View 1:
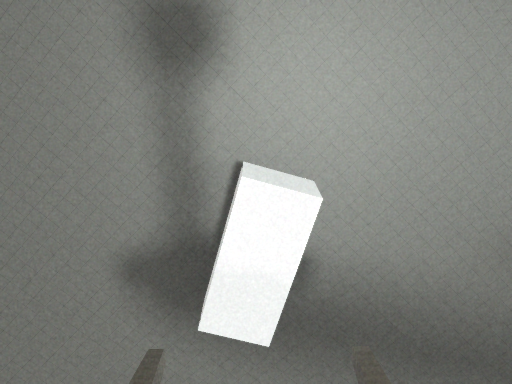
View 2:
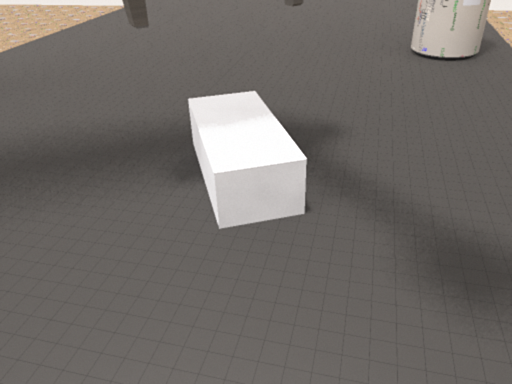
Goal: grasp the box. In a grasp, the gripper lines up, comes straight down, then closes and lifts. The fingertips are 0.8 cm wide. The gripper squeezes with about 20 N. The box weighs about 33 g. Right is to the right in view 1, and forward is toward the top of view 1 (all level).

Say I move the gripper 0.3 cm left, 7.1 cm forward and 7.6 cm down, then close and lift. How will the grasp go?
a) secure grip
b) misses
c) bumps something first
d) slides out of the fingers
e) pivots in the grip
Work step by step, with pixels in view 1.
Open fingertips: [180, 151] and [323, 149]
Their height above the table: 1.1 cm
Way in: clear.
Between the pads: nothing. They close 0.5 cm to the side of it.
Answer: b
